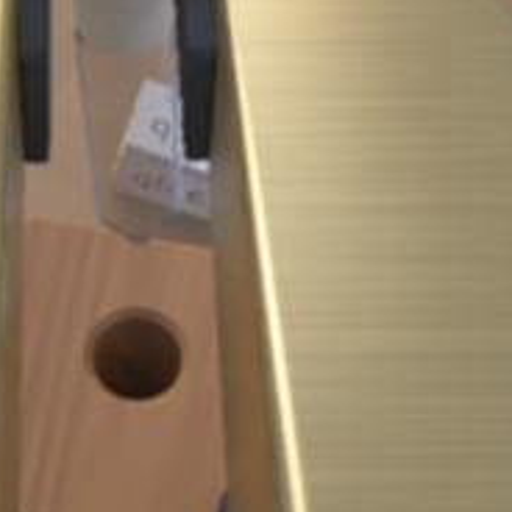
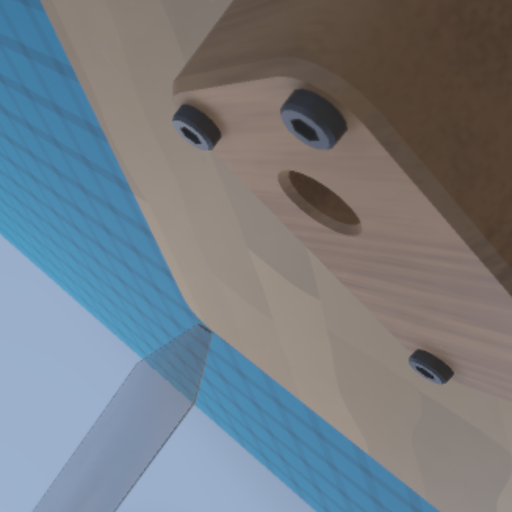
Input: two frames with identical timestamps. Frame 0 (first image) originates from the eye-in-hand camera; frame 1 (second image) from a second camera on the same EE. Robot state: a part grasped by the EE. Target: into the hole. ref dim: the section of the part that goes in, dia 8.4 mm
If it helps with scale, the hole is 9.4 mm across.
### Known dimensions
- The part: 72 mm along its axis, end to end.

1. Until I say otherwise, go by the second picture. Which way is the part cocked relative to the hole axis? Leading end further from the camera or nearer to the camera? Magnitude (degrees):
Further, 1°

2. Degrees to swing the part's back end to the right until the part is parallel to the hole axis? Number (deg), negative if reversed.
-4

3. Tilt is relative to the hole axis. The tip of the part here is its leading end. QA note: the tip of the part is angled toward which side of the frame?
Left

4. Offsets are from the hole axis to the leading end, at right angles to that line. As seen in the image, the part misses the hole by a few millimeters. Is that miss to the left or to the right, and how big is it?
To the left, 1 mm

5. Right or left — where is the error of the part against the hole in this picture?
Left

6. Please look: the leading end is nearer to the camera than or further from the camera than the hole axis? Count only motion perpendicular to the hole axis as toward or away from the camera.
Further

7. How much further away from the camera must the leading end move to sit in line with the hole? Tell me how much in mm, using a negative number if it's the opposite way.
-3
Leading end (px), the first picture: (139, 236)
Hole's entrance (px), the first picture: (137, 355)
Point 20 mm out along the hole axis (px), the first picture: (140, 248)
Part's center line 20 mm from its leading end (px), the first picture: (130, 120)
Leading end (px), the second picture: (205, 328)
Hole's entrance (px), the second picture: (319, 203)
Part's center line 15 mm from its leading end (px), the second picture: (128, 434)
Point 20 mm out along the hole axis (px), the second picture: (195, 354)
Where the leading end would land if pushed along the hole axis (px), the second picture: (305, 205)
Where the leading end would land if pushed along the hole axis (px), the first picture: (137, 325)

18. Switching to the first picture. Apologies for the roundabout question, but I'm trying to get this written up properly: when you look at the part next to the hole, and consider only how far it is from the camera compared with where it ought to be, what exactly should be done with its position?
Move it closer to the camera

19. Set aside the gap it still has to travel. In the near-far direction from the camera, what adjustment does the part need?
Move it nearer the camera.

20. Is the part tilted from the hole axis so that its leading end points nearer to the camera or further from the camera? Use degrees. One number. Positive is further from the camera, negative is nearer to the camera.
2

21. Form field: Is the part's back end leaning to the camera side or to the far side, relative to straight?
The back end leans 2° to the camera side.
